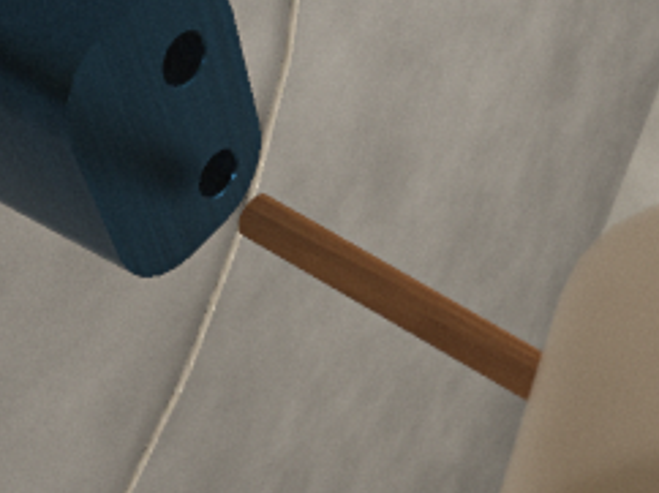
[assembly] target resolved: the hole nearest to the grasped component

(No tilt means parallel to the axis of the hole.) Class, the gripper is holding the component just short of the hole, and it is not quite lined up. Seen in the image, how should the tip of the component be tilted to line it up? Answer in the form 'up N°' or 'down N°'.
down 3°
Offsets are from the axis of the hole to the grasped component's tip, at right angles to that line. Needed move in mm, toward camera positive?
2.2 mm
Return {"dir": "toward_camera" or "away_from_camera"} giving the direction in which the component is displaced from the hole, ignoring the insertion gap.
{"dir": "away_from_camera"}
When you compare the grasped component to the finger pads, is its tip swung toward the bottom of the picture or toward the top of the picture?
up
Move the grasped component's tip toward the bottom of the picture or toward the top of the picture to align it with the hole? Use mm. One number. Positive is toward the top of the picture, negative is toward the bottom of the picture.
2.7
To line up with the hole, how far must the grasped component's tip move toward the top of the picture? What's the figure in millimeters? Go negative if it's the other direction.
2.7
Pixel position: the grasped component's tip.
(254, 214)
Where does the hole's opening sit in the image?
(218, 174)
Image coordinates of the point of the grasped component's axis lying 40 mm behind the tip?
(500, 356)
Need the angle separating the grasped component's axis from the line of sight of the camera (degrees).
62°
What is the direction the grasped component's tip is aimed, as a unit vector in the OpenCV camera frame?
[-0.86, -0.47, 0.21]
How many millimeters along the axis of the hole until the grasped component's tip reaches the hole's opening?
6.3 mm
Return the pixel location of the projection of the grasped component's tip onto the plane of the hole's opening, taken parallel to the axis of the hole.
(217, 195)
